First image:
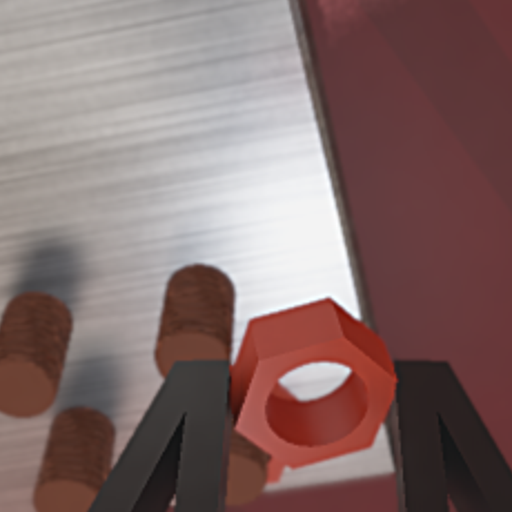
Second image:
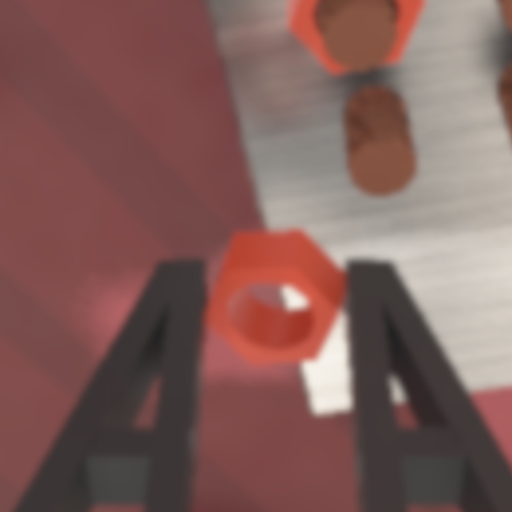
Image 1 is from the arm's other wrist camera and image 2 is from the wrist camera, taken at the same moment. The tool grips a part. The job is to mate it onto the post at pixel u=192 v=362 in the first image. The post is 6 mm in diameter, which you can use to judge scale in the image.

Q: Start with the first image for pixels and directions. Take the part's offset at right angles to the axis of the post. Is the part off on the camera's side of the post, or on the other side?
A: the camera's side
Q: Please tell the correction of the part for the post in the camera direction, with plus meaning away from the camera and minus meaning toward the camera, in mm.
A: +6.3 mm
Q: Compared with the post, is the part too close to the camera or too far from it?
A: Too close
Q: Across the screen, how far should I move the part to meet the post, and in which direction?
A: 7.9 mm to the left
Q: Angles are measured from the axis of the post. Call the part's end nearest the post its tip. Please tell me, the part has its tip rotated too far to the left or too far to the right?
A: Too far to the left.
